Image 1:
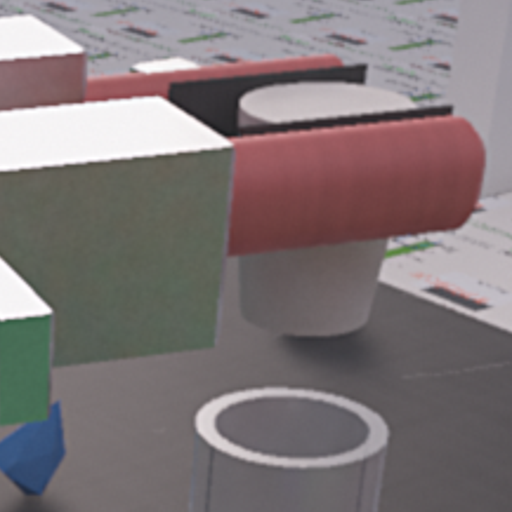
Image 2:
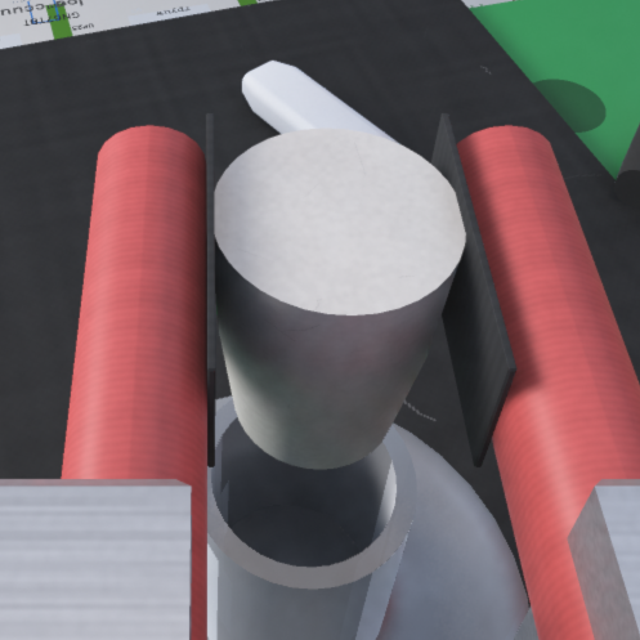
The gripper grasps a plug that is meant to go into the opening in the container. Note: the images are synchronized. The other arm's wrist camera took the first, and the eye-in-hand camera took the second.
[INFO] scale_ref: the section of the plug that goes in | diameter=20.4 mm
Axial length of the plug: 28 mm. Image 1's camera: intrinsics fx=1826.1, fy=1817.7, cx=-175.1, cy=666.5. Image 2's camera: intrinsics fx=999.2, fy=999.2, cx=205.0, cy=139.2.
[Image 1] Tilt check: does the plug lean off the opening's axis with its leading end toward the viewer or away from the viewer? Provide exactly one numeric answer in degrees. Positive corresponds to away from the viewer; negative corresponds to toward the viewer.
0.0
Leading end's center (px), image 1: (303, 313)
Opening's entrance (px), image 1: (291, 426)
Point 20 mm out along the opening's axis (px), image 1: (307, 289)
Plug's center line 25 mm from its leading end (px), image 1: (324, 127)
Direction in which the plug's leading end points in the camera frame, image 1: [0.03, 0.85, 0.53]
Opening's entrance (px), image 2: (303, 475)
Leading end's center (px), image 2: (313, 395)
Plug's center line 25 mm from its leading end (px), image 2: (334, 235)
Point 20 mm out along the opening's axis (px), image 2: (316, 376)
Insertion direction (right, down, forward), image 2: [0.00, 0.73, 0.68]
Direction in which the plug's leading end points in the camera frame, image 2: [0.00, 0.73, 0.68]
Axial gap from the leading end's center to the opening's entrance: 17 mm
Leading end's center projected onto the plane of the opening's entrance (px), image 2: (302, 476)
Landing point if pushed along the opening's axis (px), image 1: (290, 426)
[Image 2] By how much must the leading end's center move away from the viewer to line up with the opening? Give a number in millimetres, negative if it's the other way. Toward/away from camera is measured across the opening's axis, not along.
0
